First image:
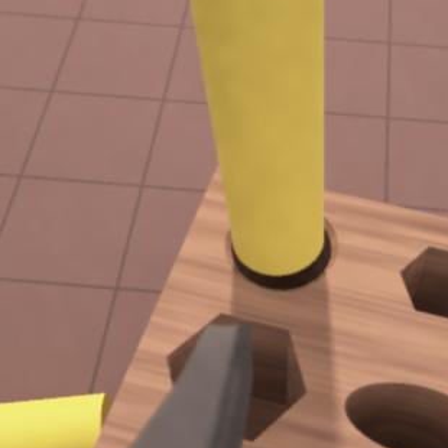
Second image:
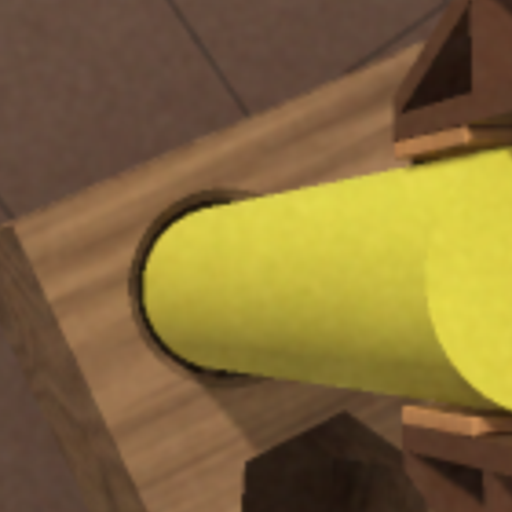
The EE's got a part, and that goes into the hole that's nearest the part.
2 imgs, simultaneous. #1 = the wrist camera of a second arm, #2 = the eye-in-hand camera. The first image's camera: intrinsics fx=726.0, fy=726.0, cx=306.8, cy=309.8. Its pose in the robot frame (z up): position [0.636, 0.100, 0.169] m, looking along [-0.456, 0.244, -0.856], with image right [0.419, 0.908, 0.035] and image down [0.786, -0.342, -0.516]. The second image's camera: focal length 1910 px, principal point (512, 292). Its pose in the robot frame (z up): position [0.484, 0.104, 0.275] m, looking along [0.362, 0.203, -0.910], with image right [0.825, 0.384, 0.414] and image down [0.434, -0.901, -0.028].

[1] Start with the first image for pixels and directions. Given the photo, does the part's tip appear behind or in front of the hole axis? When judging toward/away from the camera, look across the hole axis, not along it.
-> Behind
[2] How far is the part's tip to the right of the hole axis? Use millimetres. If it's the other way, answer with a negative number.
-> -0.8
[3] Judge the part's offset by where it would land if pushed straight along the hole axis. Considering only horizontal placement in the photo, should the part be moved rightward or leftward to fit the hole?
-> It should be moved rightward.
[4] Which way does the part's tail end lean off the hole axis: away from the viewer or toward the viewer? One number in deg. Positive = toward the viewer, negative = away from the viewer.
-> -1
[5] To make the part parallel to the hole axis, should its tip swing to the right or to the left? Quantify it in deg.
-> Left, 3°
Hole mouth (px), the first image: (281, 244)
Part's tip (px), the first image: (278, 237)
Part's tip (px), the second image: (224, 288)
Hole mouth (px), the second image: (228, 288)
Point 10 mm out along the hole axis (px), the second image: (250, 285)
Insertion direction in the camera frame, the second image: [-0.41, 0.03, 0.91]
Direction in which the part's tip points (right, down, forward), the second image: [-0.37, 0.00, 0.93]
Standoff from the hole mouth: 1.7 mm
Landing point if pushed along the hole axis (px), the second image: (220, 288)
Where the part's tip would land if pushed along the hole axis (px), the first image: (278, 242)
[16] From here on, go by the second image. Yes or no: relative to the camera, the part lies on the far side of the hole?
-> No
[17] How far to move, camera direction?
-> 1.0 mm away from the camera.
